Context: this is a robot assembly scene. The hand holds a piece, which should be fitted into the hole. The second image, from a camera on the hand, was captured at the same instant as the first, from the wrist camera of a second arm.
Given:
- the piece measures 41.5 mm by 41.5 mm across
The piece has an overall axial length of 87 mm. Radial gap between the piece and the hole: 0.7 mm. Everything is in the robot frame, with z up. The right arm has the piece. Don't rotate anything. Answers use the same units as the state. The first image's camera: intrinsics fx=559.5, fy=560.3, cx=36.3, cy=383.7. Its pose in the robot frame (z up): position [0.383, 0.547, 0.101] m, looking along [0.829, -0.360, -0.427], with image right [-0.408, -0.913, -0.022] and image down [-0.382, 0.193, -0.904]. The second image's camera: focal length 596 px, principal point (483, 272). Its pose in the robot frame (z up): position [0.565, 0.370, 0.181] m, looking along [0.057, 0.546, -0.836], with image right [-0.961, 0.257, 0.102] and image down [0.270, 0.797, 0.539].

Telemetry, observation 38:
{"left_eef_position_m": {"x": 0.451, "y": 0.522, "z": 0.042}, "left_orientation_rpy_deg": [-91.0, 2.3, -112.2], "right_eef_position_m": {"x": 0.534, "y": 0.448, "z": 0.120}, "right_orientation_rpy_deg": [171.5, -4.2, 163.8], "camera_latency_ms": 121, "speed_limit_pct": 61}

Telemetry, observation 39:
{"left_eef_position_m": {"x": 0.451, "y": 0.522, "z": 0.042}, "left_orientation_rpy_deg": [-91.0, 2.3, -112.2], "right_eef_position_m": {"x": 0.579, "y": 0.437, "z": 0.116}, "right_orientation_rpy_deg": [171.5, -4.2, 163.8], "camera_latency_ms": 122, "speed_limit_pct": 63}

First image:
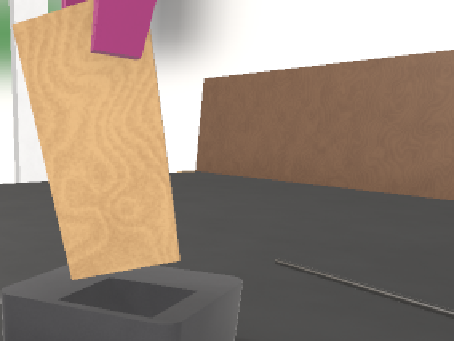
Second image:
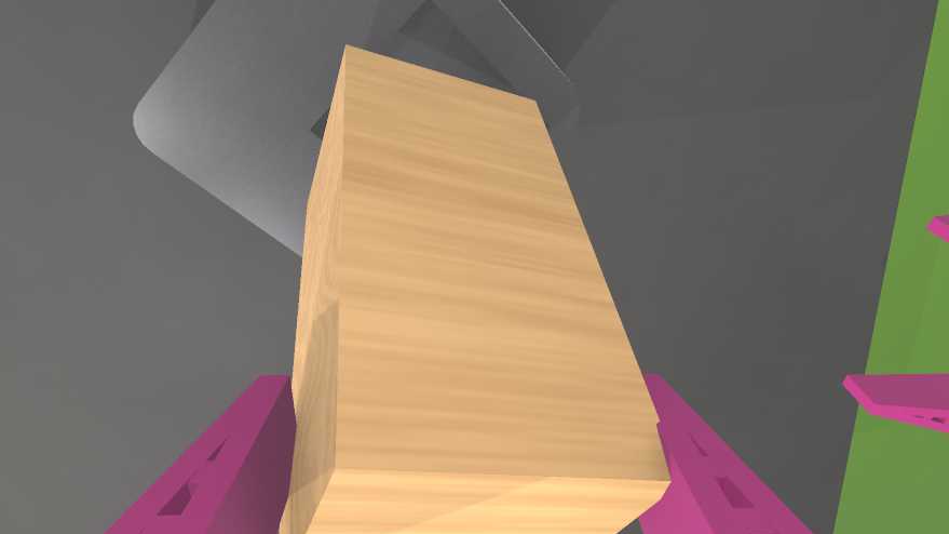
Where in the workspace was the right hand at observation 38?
{"x": 0.534, "y": 0.448, "z": 0.120}

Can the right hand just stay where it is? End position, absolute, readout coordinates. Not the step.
{"x": 0.579, "y": 0.437, "z": 0.116}

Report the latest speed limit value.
63%

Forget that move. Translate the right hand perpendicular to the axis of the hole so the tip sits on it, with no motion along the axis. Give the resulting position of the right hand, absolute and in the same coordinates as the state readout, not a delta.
{"x": 0.575, "y": 0.438, "z": 0.116}
